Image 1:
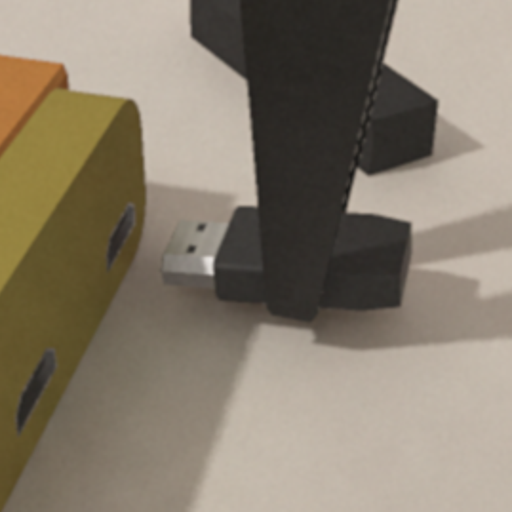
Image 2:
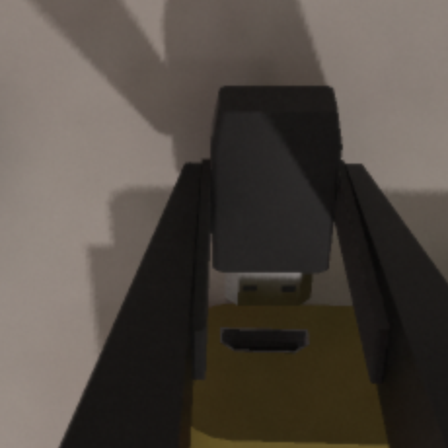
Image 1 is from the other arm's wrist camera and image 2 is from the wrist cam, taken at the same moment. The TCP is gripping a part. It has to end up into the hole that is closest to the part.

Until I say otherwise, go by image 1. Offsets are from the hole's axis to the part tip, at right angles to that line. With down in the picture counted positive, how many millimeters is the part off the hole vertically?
1 mm
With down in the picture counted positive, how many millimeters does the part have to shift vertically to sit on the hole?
-1 mm
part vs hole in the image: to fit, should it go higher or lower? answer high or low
high
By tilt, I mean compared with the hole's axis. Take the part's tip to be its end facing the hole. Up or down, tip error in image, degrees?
Down 4°
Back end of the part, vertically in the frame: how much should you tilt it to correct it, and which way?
4°, down
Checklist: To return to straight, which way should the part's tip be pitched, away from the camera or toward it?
The tip should be pitched 3° toward the camera.
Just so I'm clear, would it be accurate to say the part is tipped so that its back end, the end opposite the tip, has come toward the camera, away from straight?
Yes
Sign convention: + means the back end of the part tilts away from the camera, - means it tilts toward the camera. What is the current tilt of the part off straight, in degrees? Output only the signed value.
-3
